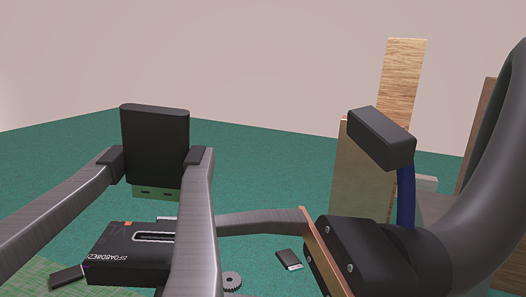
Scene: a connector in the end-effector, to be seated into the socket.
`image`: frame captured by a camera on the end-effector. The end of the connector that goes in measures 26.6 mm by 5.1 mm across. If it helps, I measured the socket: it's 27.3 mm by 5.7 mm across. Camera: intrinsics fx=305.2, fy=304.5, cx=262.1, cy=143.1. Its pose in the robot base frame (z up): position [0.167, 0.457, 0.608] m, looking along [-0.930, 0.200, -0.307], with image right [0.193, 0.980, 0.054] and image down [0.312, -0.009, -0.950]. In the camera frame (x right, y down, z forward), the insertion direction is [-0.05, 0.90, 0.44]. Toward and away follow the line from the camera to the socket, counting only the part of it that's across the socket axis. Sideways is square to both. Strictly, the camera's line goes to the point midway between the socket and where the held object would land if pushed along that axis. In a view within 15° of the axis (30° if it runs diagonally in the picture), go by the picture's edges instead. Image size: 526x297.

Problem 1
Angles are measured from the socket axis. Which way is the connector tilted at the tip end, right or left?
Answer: Left

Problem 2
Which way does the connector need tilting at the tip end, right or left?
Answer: Right

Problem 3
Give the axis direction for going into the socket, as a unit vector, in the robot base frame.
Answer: [-0.14, 0.03, -0.99]

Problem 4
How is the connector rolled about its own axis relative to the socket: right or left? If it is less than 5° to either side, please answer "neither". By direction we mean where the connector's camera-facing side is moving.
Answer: neither

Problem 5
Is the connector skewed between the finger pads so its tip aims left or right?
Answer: Left

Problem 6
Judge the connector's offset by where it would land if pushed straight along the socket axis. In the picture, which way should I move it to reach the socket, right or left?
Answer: left

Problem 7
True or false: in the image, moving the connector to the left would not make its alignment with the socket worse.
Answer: True

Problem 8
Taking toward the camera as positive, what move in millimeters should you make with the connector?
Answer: 4.7 mm

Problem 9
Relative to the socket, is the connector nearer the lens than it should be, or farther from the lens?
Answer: Farther

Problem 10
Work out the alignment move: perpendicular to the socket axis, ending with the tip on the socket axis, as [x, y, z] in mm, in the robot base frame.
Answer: [4.9, -1.0, -0.7]
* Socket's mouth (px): (159, 236)
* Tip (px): (158, 197)
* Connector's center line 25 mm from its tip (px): (156, 157)
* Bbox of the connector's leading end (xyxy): [131, 192, 184, 202]
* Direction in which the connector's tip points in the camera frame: [-0.12, 0.89, 0.44]
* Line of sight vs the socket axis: 48°

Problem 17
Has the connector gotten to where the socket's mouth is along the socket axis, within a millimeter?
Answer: No
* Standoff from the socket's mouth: 23.4 mm
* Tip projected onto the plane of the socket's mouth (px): (162, 230)
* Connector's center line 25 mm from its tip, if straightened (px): (153, 157)
